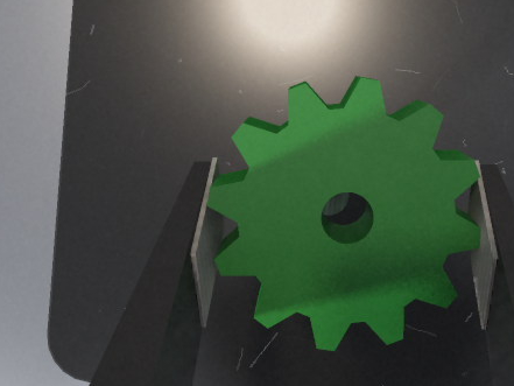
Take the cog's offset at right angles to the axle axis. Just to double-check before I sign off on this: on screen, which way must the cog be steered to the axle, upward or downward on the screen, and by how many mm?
Upward, 1 mm
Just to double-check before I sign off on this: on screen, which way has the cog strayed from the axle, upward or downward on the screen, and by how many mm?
Downward, 1 mm
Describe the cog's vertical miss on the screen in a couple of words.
Too far down
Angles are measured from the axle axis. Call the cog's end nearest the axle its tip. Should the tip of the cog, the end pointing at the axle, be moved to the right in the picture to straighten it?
Yes
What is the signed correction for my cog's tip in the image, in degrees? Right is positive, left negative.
3°
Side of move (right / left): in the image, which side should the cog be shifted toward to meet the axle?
Left
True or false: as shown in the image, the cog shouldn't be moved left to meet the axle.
False
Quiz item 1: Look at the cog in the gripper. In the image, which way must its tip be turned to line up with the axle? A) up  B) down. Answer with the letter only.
B
